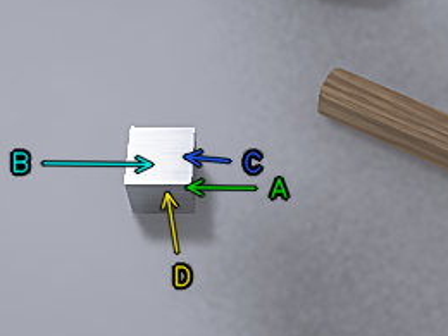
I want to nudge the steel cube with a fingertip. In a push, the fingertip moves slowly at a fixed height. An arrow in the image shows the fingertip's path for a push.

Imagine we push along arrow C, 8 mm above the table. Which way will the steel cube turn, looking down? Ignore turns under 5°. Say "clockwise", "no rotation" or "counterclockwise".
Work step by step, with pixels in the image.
The push goes from [229, 161] to [186, 157].
In the image, it goes mostly left.
The center of mass is at [163, 170]. Projected to the push's height, it's at [164, 178].
The push's line passes above the center of mass.
Pushing left, above the center of mass, turns it counterclockwise.
Answer: counterclockwise
